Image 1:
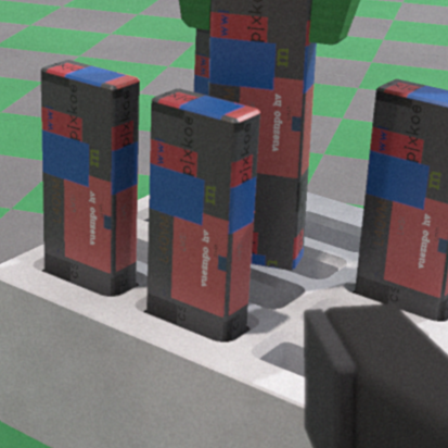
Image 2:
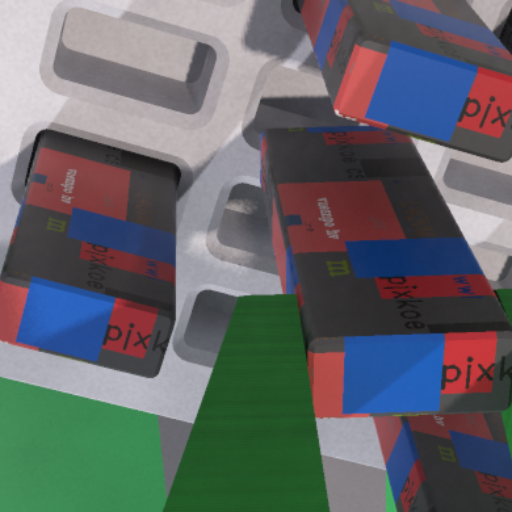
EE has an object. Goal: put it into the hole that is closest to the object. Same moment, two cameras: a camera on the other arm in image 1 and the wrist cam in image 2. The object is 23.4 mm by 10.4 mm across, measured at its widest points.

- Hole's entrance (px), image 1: [245, 282]
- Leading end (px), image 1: [253, 256]
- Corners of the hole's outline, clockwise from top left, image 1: [191, 276], [218, 260], [300, 289], [274, 306]
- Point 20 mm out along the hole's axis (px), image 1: [250, 209]
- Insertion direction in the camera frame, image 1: [-0.03, 0.91, 0.40]
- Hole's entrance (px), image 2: [334, 122]
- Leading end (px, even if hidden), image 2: [332, 156]
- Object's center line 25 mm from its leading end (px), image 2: [354, 216]
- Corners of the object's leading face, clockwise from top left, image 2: [263, 131], [402, 126], [399, 181], [263, 185]
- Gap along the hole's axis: 5.8 mm
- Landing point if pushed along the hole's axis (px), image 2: [328, 144]
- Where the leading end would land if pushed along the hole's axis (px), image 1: [252, 277]
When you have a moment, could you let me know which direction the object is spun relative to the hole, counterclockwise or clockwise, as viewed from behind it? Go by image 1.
Counterclockwise
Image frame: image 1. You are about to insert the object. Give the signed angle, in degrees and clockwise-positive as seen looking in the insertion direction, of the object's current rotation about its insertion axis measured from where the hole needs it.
-18°
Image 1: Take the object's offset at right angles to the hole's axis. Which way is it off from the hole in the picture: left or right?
Right
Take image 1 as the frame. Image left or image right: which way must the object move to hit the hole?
Image left
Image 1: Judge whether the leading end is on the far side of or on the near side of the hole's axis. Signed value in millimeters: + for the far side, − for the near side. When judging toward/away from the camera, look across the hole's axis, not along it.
3.4
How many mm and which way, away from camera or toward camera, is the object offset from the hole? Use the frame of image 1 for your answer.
3.4 mm away from the camera.
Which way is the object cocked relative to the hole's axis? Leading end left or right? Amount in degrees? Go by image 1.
1° right
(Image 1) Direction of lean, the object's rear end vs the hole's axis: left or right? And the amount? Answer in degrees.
1° left
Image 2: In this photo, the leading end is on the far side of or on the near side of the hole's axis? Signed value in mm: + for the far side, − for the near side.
3.3
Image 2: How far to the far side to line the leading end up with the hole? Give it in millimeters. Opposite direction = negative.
-3.3
